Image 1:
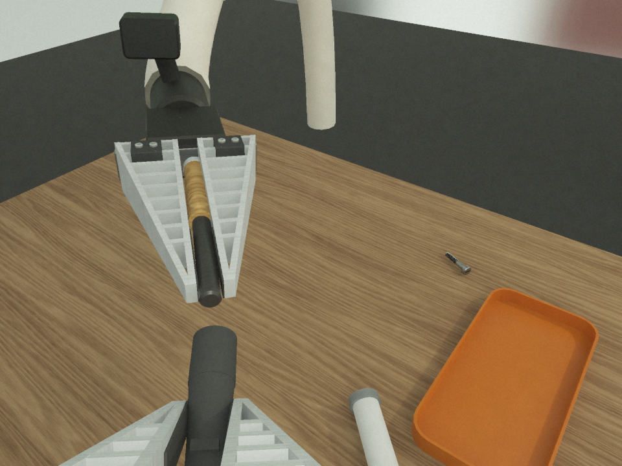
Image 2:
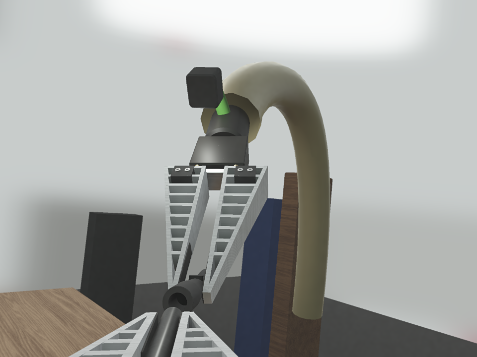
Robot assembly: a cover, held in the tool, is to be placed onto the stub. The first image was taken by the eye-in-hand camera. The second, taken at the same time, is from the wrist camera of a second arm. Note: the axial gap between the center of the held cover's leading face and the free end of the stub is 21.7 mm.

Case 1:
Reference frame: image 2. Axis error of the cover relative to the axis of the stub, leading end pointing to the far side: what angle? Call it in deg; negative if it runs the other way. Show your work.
Leading end at (177, 302)
50 mm back along its center line: (197, 287)
If it were straight, that would be at (185, 279)
The difference has a component of 3.5 px to the far side
At about 1.55 px/mm, that's 3.5 / 1.55 = 2.3 mm
Its rear end leans asin(2.3 / 50) = 3° that way, so its leading end points to the near side
Final answer: -3
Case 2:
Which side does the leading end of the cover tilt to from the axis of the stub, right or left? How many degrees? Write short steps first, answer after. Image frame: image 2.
Leading end at (177, 302)
50 mm back along its center line: (197, 287)
If it were straight, that would be at (185, 279)
The difference has a component of 13.4 px right
At about 1.54 px/mm, that's 13.4 / 1.54 = 8.7 mm
Its rear end leans asin(8.7 / 50) = 10° that way, so its leading end points left
Final answer: 10° left
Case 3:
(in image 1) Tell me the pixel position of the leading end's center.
(215, 338)
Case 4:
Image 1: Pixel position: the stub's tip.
(210, 300)
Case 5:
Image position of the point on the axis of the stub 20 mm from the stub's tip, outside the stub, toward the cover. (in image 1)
(214, 335)
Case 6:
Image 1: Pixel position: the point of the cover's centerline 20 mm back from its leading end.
(211, 384)
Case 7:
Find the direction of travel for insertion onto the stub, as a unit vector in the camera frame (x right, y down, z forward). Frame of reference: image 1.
[-0.24, -0.56, 0.79]
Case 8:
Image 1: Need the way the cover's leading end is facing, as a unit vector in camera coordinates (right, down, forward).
[-0.08, -0.65, 0.76]
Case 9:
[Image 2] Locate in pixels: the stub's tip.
(172, 316)
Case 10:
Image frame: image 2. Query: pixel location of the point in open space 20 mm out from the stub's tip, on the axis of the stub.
(177, 303)
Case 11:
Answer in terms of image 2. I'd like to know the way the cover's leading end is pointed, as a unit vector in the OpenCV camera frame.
[-0.10, -0.13, -0.99]
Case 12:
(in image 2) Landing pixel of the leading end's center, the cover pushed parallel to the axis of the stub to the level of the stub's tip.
(172, 316)
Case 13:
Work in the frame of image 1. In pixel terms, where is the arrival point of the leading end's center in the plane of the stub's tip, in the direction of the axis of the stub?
(210, 300)
